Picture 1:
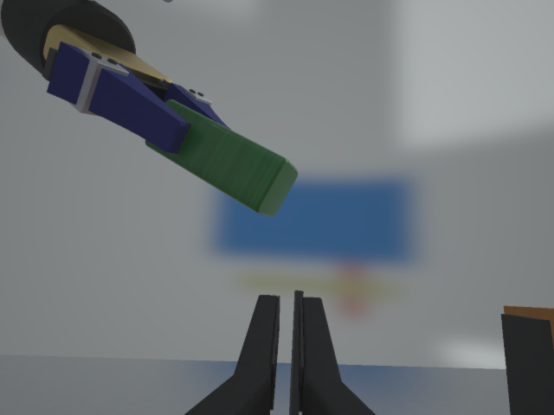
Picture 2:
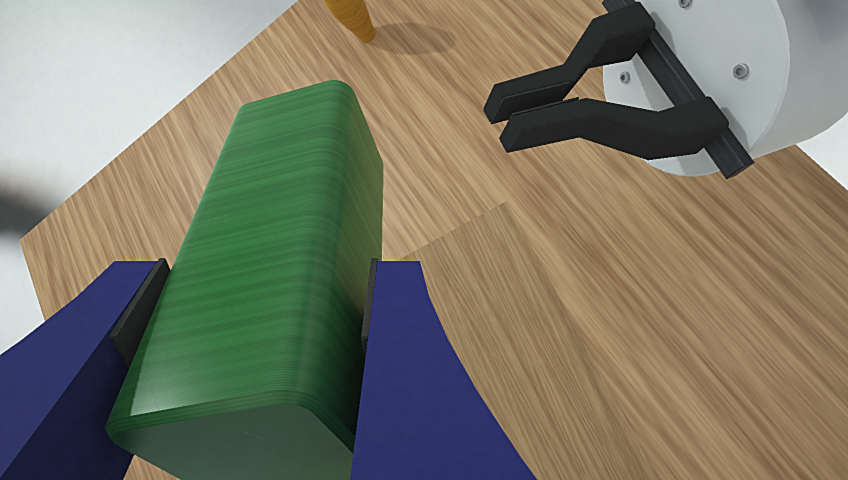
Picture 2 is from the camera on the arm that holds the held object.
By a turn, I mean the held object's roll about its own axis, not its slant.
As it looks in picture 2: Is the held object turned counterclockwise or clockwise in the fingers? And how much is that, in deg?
15.0 degrees counterclockwise

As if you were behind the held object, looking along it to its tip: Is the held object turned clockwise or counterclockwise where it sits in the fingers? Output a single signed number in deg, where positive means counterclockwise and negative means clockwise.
+15.0

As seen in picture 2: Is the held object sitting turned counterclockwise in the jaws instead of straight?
Yes

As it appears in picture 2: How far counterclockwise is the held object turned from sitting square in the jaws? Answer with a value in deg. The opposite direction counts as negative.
+15.0
